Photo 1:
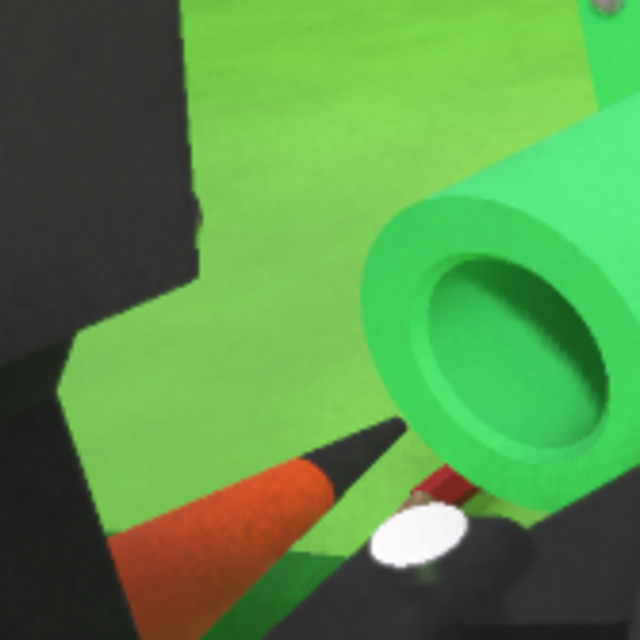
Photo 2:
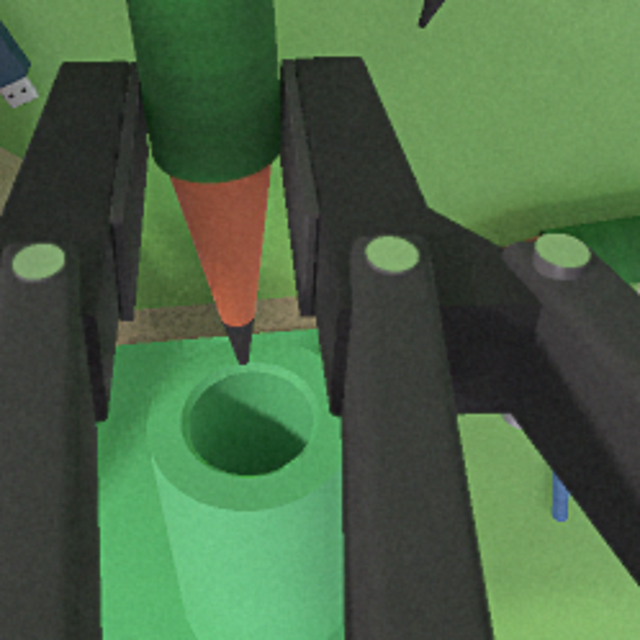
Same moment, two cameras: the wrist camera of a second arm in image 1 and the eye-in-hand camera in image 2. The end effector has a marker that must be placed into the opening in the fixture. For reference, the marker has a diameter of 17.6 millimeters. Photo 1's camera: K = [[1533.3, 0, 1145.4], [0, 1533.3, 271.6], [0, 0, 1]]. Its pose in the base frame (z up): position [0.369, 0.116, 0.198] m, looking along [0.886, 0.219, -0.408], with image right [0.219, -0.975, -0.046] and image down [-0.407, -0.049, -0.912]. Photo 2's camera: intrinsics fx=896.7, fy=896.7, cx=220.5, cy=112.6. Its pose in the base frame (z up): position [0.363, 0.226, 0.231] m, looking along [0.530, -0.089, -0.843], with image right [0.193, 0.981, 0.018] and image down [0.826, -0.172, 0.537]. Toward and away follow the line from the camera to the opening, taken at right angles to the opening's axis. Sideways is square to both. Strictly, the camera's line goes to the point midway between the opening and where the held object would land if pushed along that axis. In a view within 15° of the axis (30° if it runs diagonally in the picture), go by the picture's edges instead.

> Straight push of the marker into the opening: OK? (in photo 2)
Yes. It's lined up and straight, so guide it straight in.
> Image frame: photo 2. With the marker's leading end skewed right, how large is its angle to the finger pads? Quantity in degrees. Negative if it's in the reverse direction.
5
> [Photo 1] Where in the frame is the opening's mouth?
[508, 361]
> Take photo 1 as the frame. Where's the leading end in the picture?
[399, 424]
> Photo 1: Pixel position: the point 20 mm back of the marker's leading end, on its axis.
[213, 549]
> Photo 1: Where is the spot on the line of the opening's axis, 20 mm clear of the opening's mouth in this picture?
[353, 465]
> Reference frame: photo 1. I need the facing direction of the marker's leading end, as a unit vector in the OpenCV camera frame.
[0.31, -0.40, 0.86]
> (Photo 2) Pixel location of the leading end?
[243, 361]
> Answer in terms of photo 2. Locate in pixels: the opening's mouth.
[249, 416]
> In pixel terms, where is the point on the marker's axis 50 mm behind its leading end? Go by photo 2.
[211, 90]
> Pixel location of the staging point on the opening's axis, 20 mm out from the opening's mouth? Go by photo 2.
[239, 331]
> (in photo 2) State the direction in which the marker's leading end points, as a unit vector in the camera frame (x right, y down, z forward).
[0.10, 0.84, 0.53]
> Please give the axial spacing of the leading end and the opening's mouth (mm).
14.3 mm
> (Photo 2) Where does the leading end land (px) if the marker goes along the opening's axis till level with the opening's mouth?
[250, 420]
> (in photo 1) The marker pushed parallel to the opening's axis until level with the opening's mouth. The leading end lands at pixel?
[506, 353]
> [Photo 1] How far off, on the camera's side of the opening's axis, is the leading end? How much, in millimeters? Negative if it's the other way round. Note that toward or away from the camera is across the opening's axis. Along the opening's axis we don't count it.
0.4
